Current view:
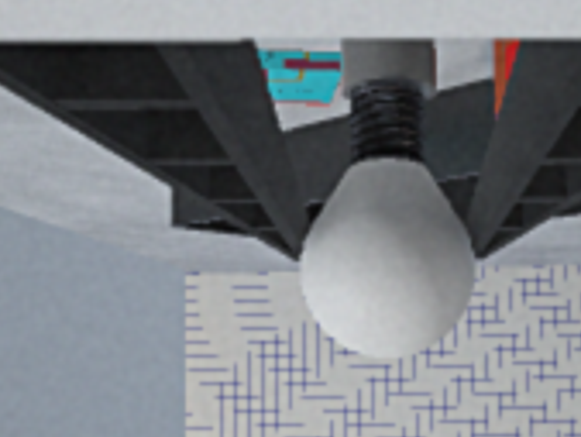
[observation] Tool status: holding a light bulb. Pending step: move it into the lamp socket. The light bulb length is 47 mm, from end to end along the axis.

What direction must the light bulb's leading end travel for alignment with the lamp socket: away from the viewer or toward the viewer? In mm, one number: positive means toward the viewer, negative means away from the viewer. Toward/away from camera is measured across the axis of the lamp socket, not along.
-4.3
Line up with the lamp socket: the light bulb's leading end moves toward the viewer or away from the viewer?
away
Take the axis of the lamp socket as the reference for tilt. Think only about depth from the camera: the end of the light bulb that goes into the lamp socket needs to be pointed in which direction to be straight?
Toward the camera
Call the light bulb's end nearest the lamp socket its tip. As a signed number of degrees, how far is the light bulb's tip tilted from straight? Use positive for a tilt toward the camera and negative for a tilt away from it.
-6°
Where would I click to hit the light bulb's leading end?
(387, 97)
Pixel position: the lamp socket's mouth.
(389, 93)
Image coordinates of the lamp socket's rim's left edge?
(349, 94)
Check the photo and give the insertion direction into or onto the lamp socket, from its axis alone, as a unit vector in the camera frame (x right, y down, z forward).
[-0.02, -1.00, 0.10]
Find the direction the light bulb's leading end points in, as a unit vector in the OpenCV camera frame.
[0.00, -0.98, 0.20]
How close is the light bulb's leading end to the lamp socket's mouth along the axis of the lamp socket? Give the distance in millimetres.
2.1 mm
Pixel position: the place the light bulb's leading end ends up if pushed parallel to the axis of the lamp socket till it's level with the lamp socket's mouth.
(387, 85)
